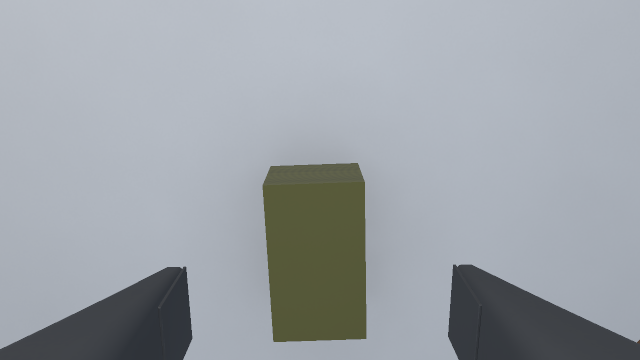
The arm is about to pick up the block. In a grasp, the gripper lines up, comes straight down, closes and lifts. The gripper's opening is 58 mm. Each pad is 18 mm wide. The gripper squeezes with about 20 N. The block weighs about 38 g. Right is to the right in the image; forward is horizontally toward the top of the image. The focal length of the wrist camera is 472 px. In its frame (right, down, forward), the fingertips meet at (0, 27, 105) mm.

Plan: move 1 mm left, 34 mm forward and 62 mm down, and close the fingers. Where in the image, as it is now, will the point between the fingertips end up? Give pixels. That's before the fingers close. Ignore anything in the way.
(315, 115)

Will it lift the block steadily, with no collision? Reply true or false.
false
